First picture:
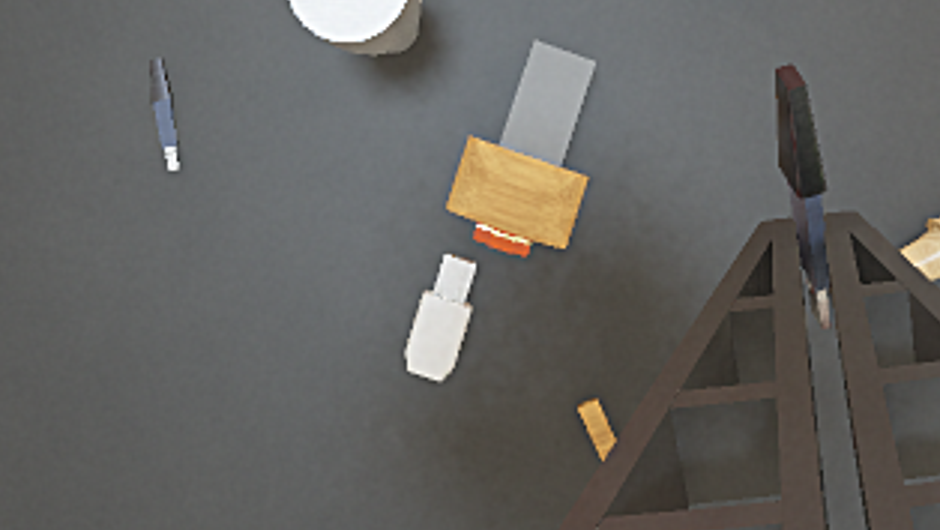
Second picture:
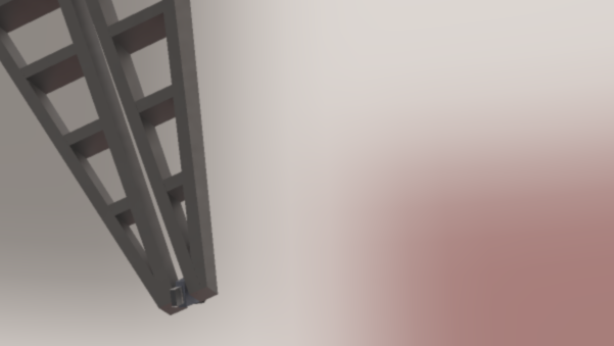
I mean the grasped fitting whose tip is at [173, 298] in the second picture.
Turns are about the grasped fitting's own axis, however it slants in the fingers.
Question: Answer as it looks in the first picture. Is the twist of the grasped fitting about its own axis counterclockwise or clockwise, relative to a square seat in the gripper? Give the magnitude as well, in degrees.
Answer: 17 degrees counterclockwise
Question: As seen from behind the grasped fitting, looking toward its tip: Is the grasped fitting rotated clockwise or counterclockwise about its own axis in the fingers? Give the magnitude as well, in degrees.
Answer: 17 degrees counterclockwise
